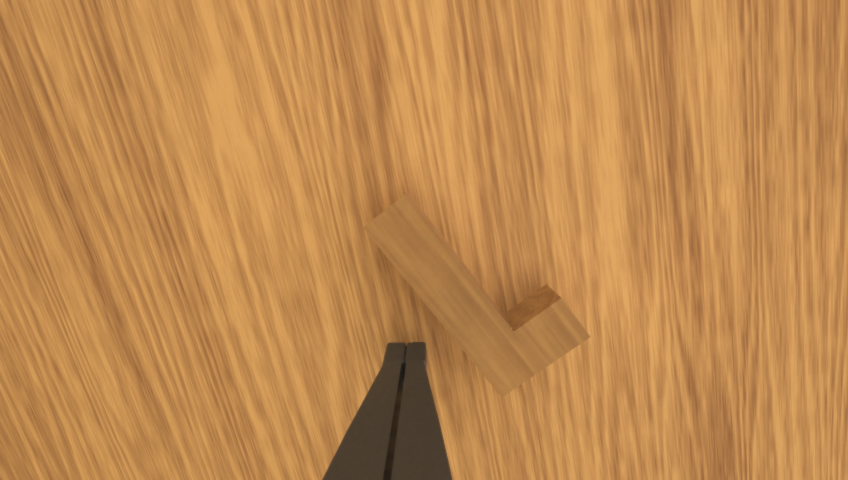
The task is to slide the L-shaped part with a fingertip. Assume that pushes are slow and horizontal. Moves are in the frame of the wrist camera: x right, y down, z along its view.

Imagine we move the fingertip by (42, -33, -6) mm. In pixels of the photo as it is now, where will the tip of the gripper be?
(504, 282)

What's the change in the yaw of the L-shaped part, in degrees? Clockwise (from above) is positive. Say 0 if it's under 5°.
-37

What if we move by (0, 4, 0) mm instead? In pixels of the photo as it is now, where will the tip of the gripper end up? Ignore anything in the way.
(406, 365)

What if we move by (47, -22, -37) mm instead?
(540, 324)
